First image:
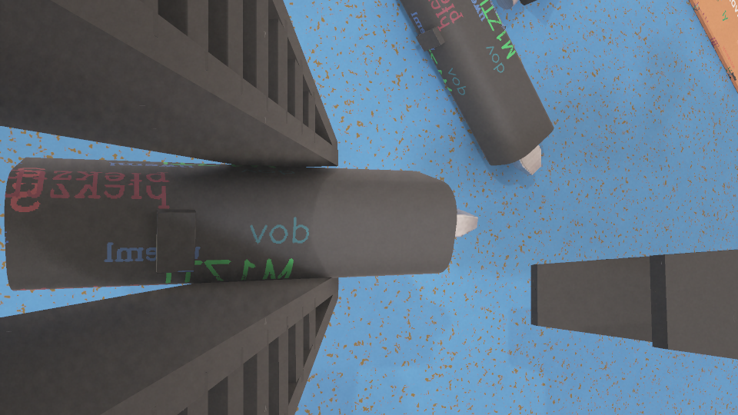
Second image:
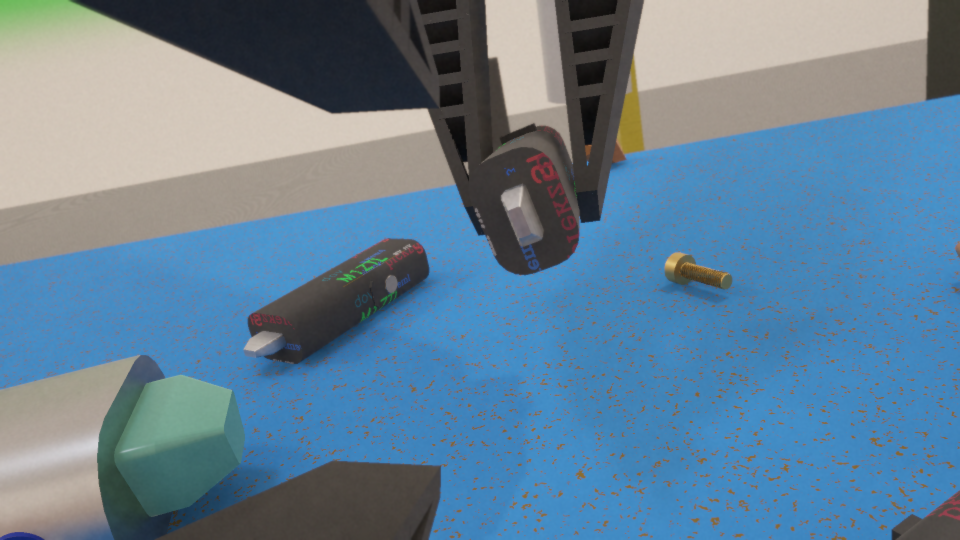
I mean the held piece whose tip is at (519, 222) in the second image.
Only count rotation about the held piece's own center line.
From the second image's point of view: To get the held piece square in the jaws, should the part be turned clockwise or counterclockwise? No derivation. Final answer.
Clockwise
